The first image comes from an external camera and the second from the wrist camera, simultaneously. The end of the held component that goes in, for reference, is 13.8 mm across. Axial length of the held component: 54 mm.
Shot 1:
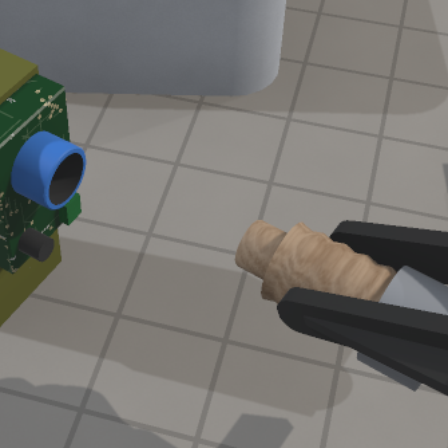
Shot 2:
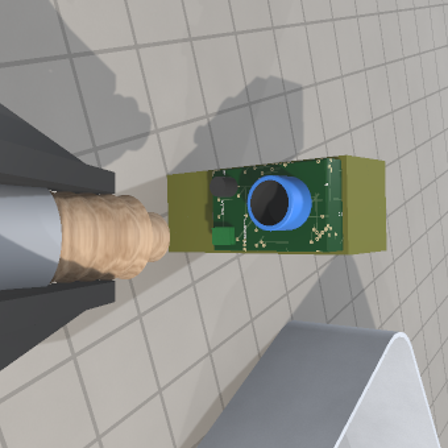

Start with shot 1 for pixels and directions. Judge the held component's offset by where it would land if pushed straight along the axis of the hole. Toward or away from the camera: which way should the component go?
Toward the camera

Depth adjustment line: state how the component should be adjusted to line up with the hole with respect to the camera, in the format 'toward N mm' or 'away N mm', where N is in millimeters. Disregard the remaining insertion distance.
toward 8.2 mm

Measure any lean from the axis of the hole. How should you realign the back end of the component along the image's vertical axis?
Tilt it up

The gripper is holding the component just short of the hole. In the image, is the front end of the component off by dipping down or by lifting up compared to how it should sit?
up

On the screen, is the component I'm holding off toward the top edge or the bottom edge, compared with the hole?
top

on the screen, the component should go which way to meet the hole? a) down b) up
a
